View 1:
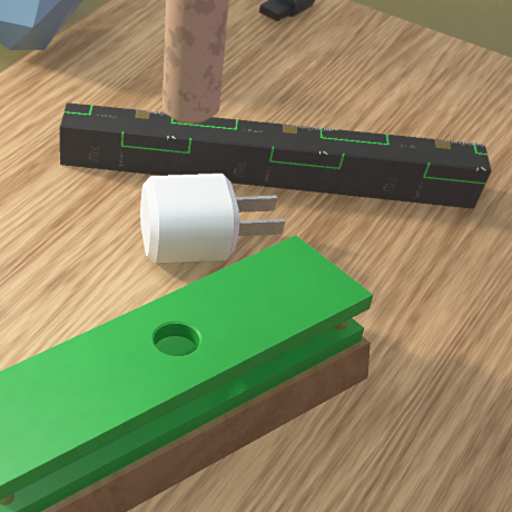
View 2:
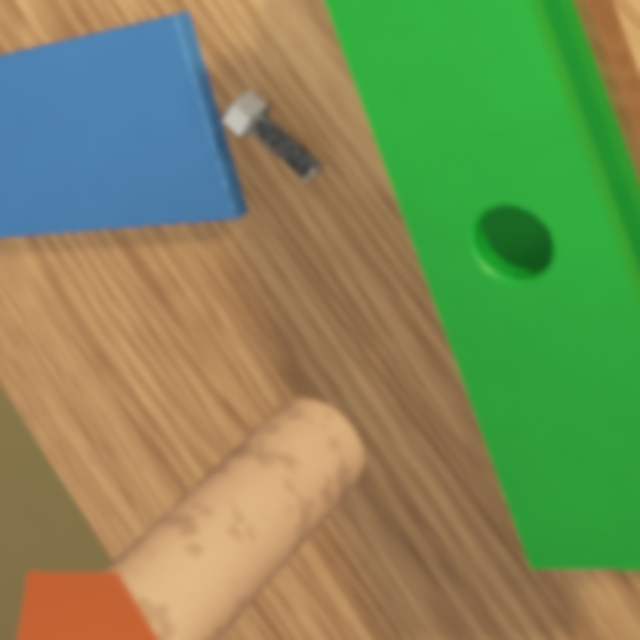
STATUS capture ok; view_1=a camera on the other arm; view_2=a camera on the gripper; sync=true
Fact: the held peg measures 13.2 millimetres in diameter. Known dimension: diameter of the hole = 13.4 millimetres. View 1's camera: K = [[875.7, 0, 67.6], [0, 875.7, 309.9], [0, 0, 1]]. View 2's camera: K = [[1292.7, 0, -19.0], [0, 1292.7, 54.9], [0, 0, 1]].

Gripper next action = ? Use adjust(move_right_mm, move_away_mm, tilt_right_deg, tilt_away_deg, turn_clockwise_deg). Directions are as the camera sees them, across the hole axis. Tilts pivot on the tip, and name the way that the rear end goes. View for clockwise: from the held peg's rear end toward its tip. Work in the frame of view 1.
adjust(-0.1, 0.0, 0, 0, 0)
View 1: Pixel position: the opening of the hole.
(176, 338)
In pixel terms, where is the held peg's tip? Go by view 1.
(190, 112)
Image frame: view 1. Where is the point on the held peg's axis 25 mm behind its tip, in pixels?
(196, 9)
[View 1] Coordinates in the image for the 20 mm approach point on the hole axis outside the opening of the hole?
(179, 287)
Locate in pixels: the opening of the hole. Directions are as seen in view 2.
(511, 244)
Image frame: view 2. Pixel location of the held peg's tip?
(321, 440)
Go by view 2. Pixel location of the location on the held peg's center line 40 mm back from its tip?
(159, 607)
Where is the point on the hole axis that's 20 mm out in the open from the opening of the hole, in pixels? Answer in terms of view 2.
(470, 286)
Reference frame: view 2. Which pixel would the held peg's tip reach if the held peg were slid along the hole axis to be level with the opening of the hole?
(511, 244)
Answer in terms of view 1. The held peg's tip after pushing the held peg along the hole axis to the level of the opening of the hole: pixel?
(177, 338)
